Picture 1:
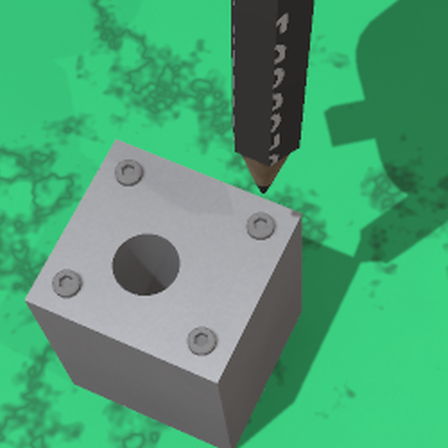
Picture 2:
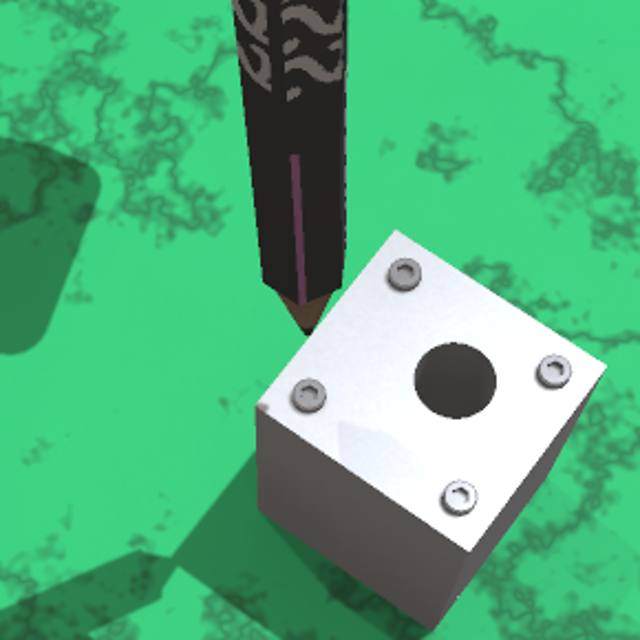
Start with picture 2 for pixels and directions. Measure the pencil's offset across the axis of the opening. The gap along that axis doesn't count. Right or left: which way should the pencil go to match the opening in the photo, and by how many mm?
Right, 21 mm
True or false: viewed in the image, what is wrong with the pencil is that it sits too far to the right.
False
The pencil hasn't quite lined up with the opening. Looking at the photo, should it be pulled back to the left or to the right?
It should be pulled back to the right.
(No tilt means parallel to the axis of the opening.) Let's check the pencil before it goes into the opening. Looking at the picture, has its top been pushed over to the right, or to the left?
Left
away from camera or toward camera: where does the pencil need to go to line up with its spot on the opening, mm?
away from camera, 5 mm
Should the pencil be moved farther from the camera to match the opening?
Yes
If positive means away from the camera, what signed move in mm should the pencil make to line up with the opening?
+5 mm
